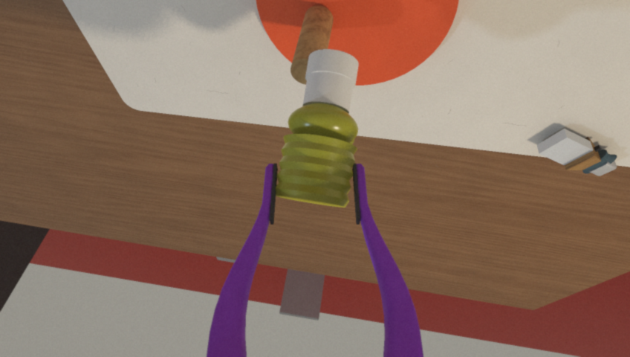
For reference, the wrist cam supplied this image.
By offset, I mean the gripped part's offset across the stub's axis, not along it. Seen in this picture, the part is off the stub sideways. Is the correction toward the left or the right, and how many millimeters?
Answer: Toward the left, 10.5 mm
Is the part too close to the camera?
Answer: Yes.
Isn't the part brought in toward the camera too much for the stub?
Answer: Yes
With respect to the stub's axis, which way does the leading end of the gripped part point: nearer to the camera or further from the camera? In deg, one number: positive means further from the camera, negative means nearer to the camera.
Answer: -27
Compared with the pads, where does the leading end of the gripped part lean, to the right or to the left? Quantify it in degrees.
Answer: 9 degrees right
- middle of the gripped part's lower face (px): [333, 60]
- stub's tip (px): [305, 75]
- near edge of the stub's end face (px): [307, 65]
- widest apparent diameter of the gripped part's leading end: 50 px
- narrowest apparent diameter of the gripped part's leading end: 21 px
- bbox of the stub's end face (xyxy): [294, 65, 317, 84]
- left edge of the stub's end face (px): [293, 72]
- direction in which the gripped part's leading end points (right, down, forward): [0.16, -0.98, 0.10]
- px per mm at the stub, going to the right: 2.2
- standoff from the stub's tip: 7.7 mm
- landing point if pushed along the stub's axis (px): [335, 48]
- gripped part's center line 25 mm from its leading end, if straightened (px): [325, 104]
